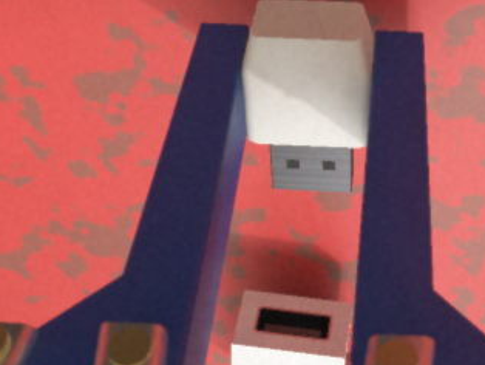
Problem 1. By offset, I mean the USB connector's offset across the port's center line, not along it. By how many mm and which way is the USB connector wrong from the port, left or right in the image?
1.5 mm right
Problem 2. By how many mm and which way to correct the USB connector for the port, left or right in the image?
1.5 mm left
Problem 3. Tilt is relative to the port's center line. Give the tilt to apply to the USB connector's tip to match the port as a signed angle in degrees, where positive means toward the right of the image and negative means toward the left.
-4°
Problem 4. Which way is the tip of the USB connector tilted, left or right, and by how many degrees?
Right, 4 degrees
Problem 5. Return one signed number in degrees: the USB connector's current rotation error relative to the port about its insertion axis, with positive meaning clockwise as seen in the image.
-3
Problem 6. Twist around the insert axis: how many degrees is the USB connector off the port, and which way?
3°, counterclockwise
